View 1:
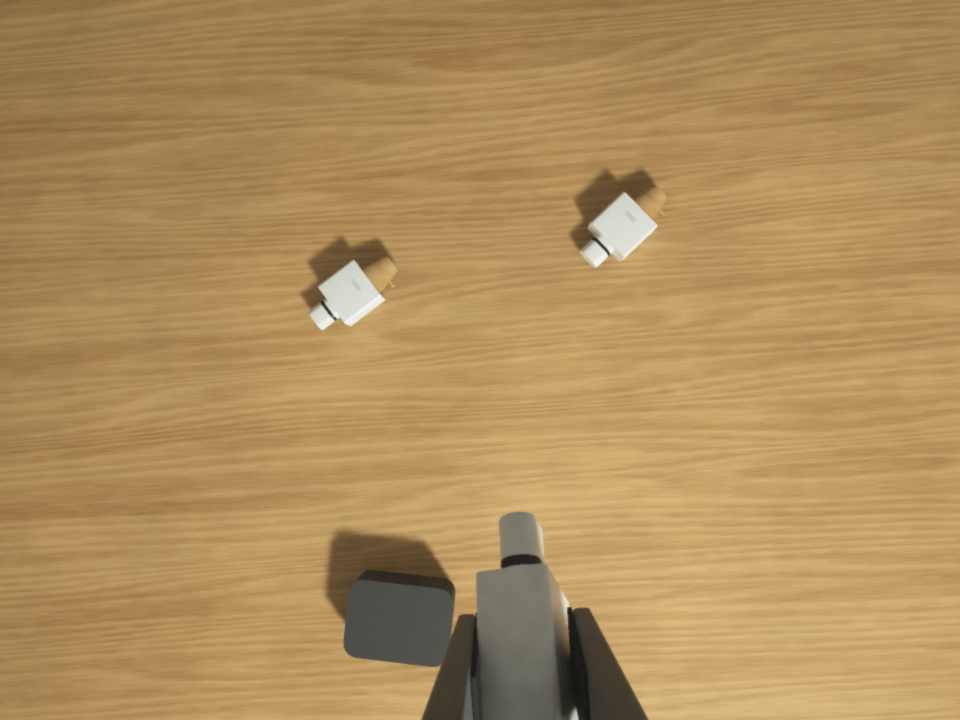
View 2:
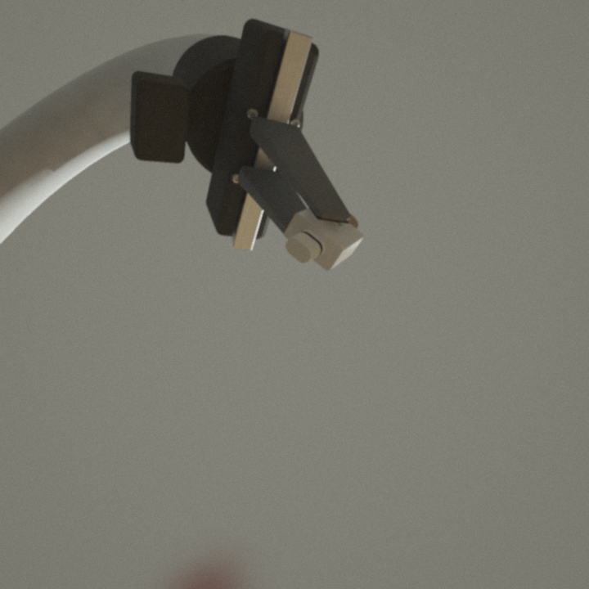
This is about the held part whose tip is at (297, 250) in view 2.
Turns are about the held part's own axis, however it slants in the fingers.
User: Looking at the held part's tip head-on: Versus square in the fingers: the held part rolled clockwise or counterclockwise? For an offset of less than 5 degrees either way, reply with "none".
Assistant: clockwise
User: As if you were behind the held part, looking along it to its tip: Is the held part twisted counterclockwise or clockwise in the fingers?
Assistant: counterclockwise
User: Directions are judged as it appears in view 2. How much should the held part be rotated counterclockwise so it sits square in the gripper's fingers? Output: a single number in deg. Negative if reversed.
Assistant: +11.3
